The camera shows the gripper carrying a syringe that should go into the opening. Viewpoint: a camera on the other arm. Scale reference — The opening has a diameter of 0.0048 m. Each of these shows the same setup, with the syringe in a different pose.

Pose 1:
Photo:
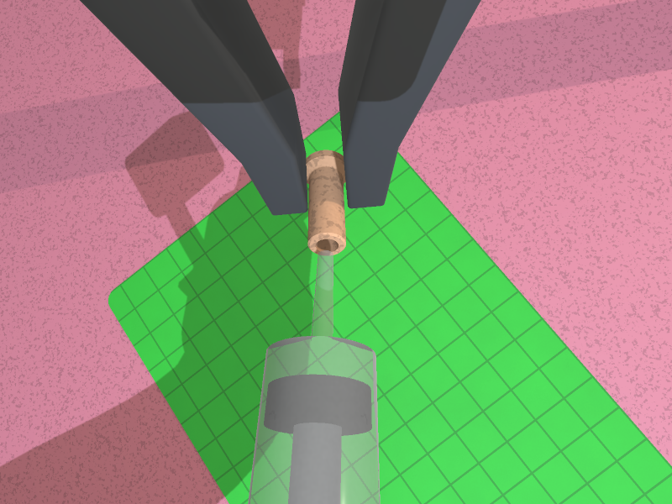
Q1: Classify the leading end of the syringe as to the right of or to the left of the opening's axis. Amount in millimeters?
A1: 0.3 mm left

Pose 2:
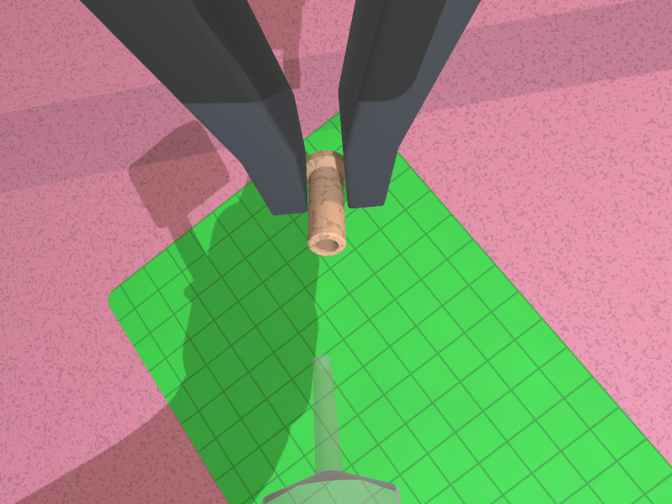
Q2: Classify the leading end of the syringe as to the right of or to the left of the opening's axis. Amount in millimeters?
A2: 1.2 mm left

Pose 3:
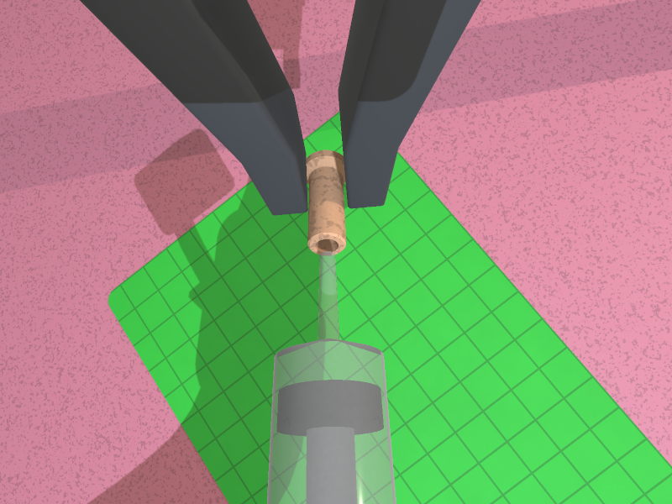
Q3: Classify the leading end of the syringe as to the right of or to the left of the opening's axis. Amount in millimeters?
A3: 0.0 mm

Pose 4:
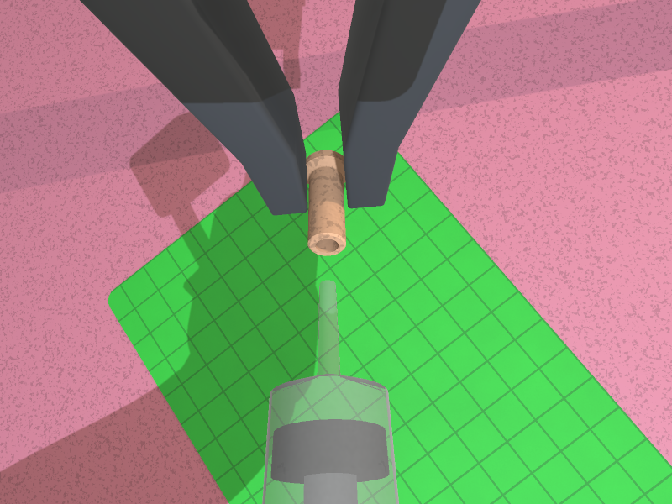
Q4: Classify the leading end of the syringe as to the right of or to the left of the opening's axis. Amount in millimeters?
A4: 0.0 mm

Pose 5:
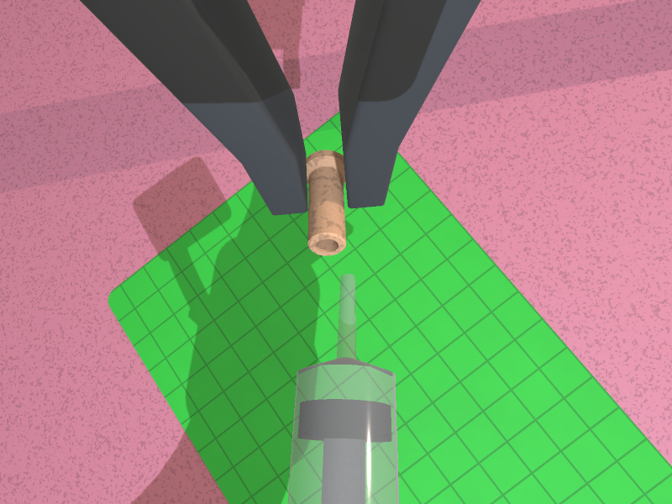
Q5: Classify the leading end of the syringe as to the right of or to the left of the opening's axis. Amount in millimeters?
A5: 4.3 mm right

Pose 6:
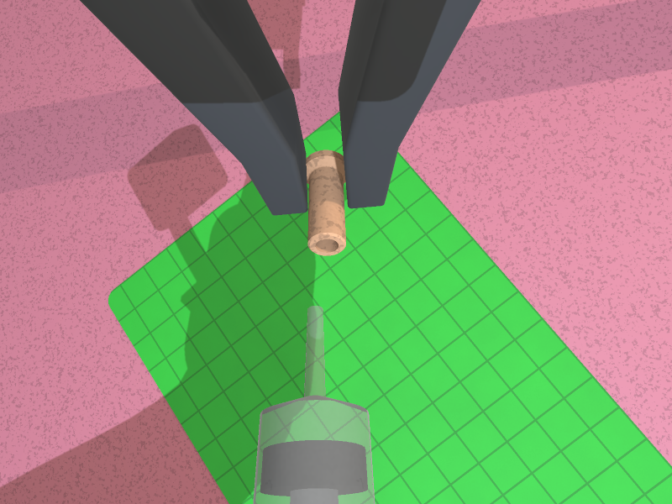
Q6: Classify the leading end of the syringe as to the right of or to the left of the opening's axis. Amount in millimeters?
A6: 2.5 mm left

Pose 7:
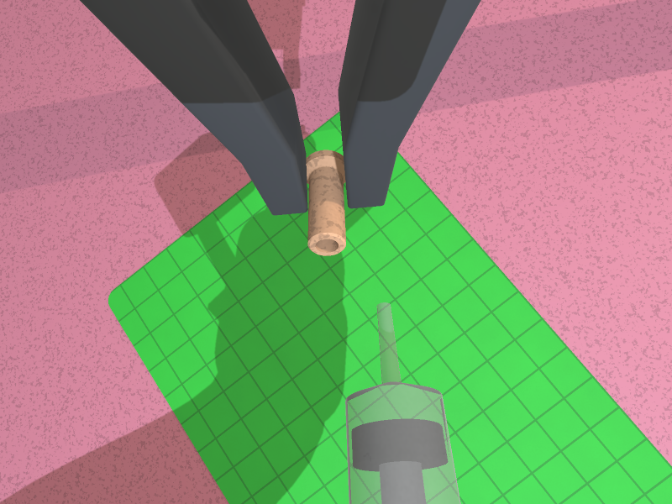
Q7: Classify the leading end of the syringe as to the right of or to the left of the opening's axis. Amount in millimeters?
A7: 11.5 mm right

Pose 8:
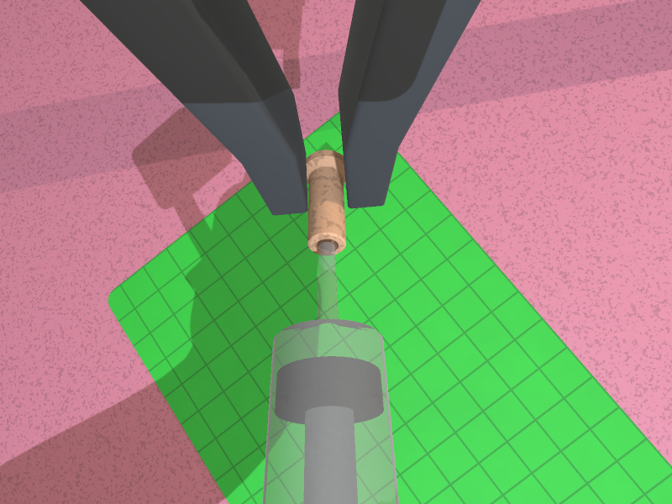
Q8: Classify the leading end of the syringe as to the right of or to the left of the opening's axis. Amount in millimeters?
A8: 0.0 mm
